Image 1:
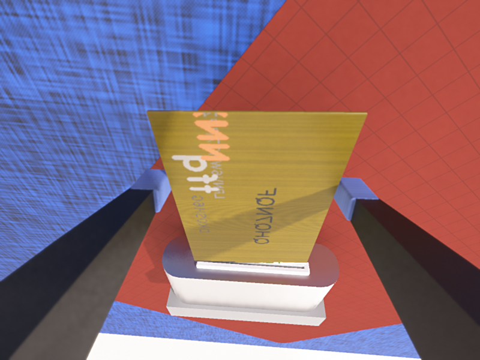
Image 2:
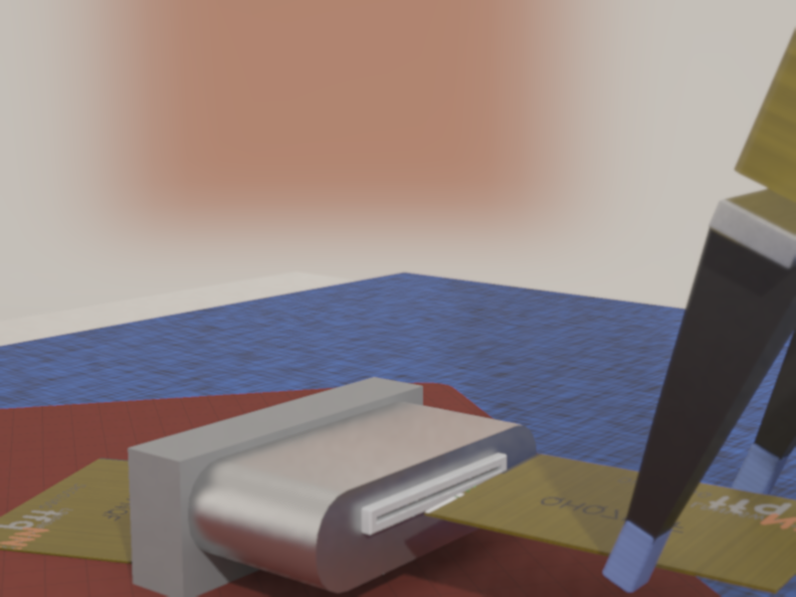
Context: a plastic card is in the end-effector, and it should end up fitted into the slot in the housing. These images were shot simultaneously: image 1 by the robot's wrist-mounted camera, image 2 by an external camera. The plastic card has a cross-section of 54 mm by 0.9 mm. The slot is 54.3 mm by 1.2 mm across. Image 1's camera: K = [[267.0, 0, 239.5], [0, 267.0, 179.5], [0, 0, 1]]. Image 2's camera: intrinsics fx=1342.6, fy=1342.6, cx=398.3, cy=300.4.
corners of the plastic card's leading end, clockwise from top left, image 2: (427, 509), (535, 454), (535, 457), (427, 513)
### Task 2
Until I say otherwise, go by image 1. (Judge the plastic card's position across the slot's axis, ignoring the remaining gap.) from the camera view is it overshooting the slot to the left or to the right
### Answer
to the left
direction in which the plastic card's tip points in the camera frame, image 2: [-0.81, -0.09, 0.58]
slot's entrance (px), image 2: (443, 492)
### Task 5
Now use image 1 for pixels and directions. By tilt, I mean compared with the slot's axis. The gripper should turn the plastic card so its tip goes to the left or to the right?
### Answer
So the tip goes to the left.
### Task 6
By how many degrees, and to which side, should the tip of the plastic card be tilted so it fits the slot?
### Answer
2° to the left
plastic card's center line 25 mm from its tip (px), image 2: (571, 499)
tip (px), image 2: (484, 482)
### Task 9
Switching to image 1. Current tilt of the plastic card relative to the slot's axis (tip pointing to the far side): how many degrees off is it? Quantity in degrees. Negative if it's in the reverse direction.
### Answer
1
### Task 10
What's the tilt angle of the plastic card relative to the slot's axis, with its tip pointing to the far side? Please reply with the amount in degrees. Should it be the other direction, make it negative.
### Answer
1
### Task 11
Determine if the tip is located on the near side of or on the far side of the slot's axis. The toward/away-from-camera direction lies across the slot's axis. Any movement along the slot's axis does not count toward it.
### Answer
near side
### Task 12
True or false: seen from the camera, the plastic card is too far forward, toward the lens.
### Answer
True
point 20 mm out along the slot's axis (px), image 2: (508, 508)
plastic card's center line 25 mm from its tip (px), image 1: (251, 236)
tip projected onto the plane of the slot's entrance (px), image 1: (248, 271)
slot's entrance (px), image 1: (252, 263)
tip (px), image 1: (250, 262)
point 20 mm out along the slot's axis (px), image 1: (255, 245)
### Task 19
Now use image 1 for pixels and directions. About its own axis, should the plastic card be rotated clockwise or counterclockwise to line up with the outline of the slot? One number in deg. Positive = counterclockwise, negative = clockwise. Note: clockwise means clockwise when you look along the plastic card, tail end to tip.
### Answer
-1
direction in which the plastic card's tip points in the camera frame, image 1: [0.01, 0.66, 0.75]
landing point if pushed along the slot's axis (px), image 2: (447, 473)
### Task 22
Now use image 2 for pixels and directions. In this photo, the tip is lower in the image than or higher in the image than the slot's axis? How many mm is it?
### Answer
5 mm higher
